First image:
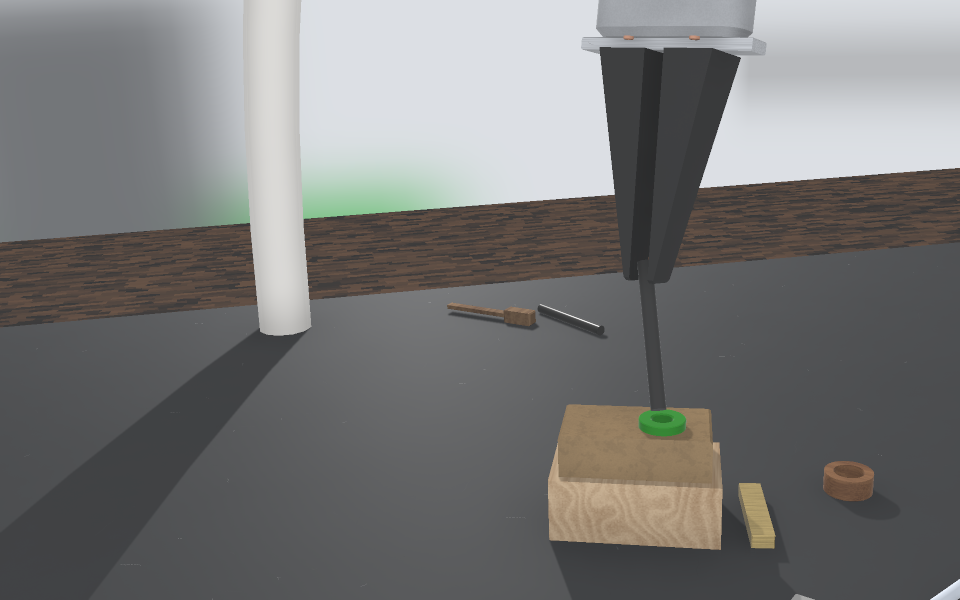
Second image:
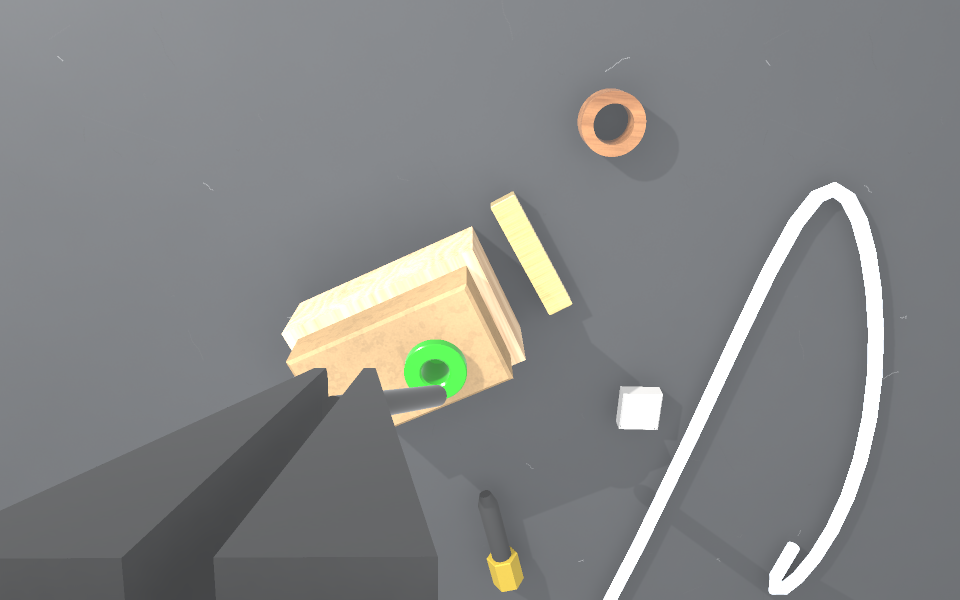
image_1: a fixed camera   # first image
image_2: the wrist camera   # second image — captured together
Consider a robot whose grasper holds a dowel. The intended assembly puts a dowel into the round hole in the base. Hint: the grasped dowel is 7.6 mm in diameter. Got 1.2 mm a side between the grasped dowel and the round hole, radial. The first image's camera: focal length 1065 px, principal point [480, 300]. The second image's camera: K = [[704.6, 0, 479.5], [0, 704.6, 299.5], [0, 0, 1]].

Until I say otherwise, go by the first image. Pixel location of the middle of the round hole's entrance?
[662, 418]
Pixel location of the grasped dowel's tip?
[658, 409]
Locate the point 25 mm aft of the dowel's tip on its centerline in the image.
[653, 358]
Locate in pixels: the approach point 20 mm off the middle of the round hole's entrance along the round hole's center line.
[662, 379]
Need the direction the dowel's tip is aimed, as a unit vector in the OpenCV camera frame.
[0.05, 0.97, -0.25]
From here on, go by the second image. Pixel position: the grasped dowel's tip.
[436, 395]
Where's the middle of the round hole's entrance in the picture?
[435, 373]
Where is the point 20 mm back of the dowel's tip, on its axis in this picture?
[414, 398]
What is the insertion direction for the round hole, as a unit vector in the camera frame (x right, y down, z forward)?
[-0.01, -0.37, 0.93]
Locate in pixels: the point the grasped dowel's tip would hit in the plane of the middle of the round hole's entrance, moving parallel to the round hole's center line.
[437, 386]
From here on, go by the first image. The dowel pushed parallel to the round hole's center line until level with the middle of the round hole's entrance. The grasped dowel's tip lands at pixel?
[658, 422]
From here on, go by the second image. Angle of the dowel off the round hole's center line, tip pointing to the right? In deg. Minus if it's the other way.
21
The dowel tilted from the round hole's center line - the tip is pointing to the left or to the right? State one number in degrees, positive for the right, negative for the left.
21
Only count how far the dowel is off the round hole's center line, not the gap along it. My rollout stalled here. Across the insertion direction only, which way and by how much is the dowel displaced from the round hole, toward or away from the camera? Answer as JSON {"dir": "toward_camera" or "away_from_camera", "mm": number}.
{"dir": "away_from_camera", "mm": 5}
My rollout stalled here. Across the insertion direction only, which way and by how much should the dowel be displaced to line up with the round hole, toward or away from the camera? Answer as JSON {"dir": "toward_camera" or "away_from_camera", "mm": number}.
{"dir": "toward_camera", "mm": 5}
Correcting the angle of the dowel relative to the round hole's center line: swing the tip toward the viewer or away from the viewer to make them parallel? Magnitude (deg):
24 deg toward
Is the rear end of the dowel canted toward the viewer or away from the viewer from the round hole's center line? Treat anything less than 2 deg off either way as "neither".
toward
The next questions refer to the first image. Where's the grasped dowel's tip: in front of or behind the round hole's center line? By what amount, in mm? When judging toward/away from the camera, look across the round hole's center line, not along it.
5 mm in front
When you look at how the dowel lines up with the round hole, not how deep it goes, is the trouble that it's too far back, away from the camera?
No
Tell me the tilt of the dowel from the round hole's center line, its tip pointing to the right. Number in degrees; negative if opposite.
6
